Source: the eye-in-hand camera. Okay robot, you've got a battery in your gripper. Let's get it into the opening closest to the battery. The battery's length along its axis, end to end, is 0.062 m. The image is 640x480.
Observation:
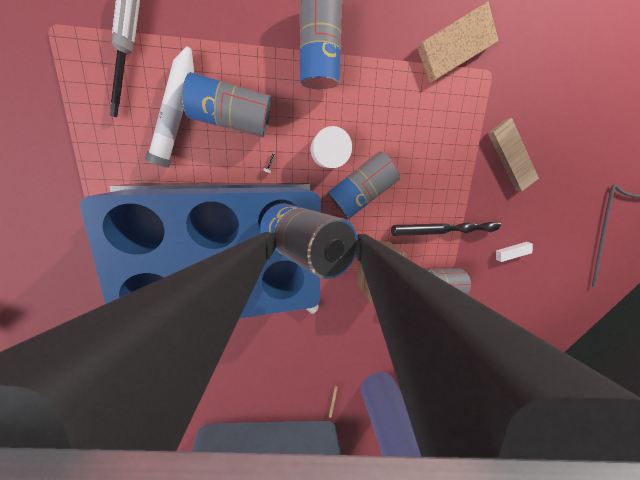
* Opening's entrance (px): (281, 222)
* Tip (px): (282, 226)
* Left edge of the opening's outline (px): (258, 223)
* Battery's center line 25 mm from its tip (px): (299, 234)
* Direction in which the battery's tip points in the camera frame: [-0.57, -0.24, 0.79]
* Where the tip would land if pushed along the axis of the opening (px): (280, 223)
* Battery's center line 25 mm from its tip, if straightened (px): (287, 235)
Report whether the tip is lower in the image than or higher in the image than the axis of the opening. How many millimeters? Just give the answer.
0.9 mm lower
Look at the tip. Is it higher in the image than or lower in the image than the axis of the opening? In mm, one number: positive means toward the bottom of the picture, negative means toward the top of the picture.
+0.9
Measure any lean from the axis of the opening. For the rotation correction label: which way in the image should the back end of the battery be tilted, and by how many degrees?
Left, 18°
